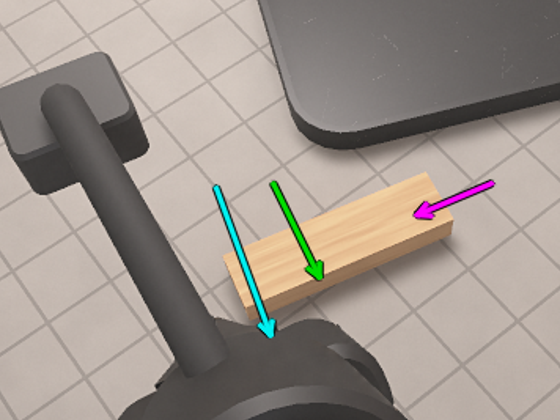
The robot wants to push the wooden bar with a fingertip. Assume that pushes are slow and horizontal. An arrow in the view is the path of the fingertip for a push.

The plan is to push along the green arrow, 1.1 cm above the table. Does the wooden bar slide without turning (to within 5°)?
No
